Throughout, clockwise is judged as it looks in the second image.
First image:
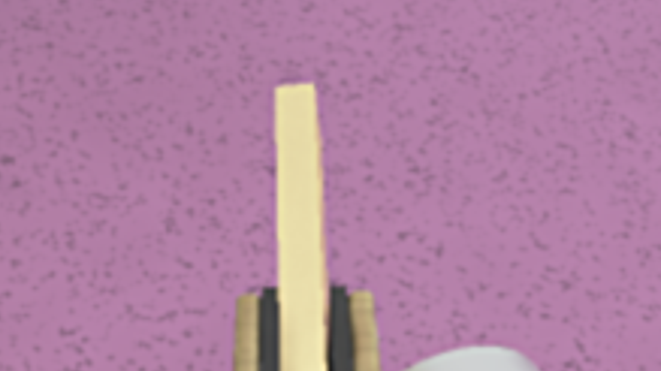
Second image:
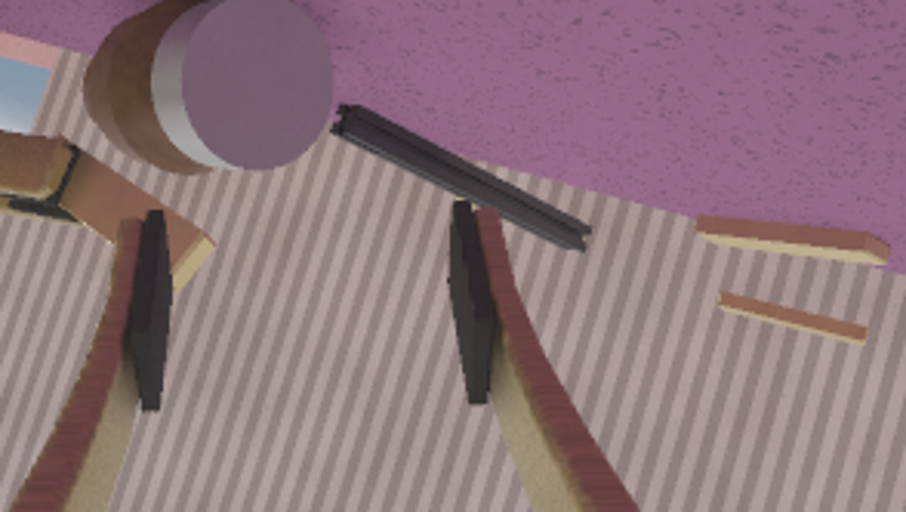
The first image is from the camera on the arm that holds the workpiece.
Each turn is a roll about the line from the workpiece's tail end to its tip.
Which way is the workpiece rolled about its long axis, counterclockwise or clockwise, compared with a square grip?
clockwise

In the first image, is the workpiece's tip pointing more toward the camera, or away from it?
away
